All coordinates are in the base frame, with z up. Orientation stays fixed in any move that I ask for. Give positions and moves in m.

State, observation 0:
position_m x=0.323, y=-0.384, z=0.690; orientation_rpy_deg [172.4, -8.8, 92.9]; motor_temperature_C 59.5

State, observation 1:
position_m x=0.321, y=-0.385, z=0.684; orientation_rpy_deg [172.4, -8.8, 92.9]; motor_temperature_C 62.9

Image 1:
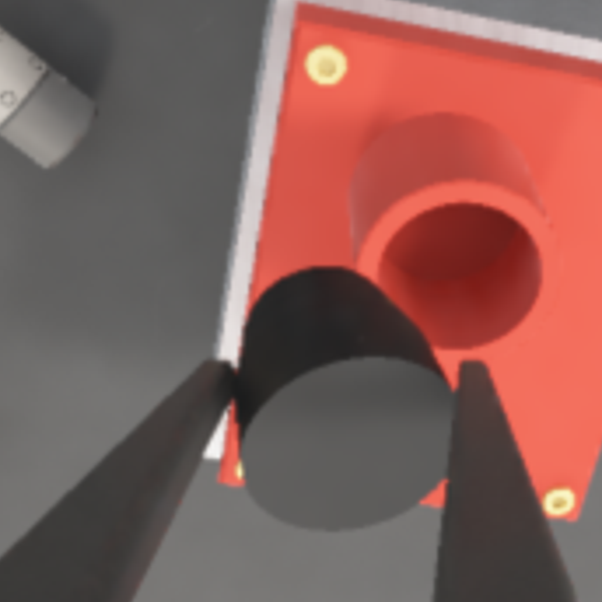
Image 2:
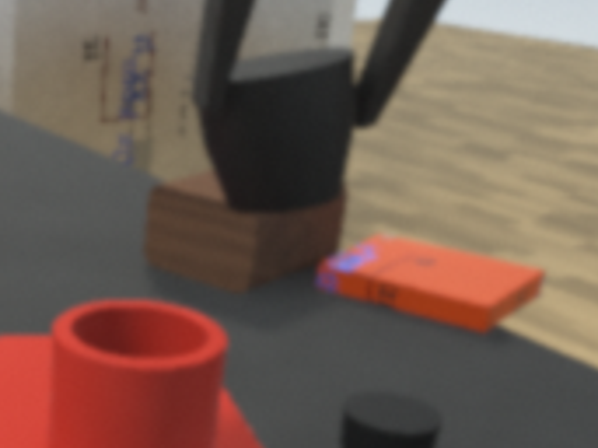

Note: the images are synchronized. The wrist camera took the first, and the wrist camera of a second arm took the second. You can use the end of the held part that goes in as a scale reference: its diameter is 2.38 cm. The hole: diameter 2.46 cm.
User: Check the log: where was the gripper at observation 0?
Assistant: x=0.323, y=-0.384, z=0.690
